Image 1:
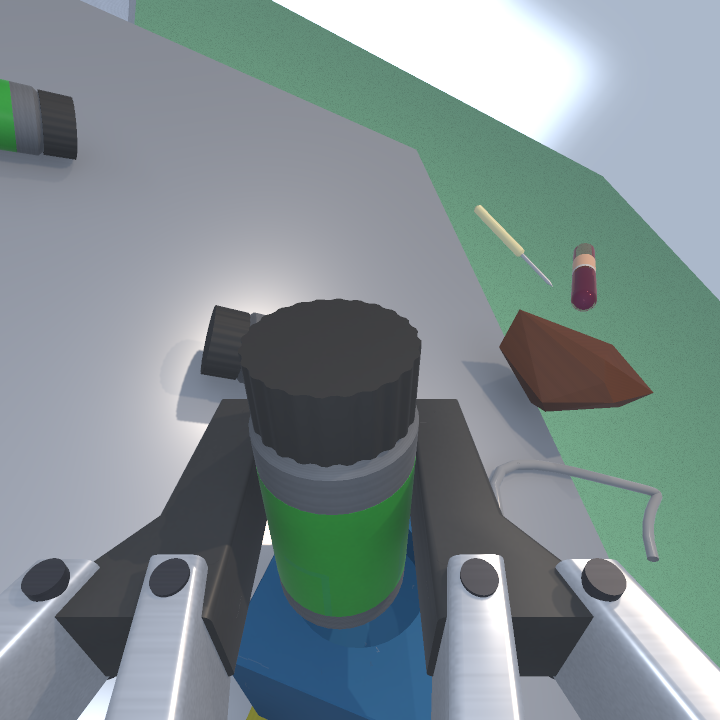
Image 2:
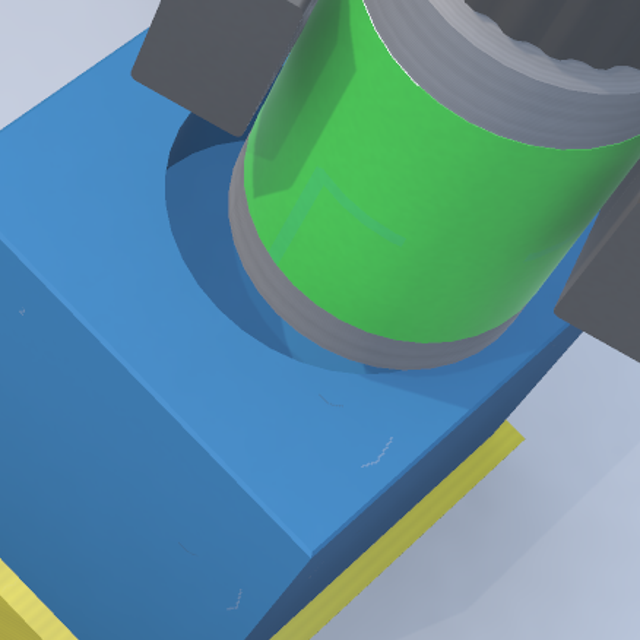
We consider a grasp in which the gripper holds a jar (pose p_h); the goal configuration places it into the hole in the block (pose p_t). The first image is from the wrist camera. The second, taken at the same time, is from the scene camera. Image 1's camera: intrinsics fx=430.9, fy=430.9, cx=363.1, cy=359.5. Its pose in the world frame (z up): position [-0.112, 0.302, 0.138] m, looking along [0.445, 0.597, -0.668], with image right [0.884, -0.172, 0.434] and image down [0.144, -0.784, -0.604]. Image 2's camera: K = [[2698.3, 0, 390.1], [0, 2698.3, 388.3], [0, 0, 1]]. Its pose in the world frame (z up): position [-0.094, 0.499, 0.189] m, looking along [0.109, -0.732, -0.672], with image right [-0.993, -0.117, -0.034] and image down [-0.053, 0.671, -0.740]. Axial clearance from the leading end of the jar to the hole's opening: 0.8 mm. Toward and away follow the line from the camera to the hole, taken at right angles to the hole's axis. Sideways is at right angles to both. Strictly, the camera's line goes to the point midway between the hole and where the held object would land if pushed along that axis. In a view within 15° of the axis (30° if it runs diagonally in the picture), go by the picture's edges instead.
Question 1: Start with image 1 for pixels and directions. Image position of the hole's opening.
[359, 570]
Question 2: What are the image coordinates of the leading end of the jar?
[342, 567]
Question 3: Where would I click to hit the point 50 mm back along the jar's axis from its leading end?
[333, 391]
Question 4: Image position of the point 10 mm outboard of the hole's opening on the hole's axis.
[358, 546]
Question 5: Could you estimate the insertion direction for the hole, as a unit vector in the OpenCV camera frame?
[0.03, 0.79, 0.61]
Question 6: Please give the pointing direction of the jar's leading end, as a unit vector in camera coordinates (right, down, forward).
[0.00, 0.82, 0.57]
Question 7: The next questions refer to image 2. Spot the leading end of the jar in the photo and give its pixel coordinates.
[377, 236]
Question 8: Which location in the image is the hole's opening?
[336, 215]
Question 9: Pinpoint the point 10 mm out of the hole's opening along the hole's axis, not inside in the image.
[377, 154]
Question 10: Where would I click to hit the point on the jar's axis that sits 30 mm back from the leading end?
[497, 46]
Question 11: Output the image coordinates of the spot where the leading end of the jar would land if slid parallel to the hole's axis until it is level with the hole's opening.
[373, 241]
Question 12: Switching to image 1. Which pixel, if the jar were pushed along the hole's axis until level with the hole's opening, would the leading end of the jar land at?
[342, 569]
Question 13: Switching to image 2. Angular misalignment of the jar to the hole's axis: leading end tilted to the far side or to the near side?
Far side
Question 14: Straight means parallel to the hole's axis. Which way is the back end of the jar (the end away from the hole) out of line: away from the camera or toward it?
Toward it
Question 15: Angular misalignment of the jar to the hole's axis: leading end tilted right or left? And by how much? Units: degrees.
Right, 2°
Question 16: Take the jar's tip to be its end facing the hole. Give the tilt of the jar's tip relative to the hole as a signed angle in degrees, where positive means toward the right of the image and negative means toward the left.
+2°
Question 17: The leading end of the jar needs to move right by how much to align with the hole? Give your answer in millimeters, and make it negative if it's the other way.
-3.8
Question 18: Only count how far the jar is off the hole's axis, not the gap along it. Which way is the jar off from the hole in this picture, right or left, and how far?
Right, 3.8 mm
